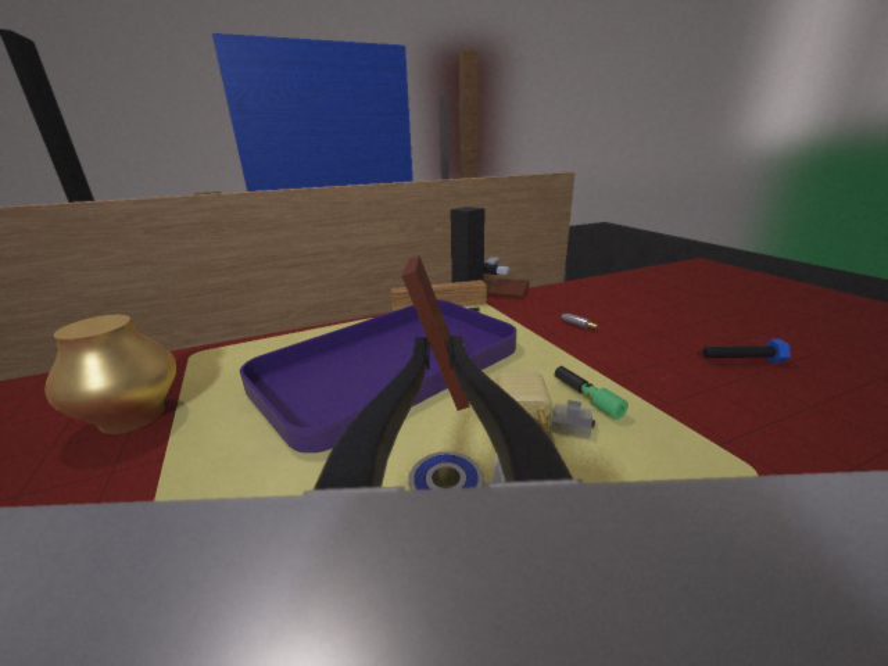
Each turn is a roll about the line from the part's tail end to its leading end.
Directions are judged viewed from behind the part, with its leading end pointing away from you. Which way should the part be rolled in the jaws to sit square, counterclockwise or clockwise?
clockwise
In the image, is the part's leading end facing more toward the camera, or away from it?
away
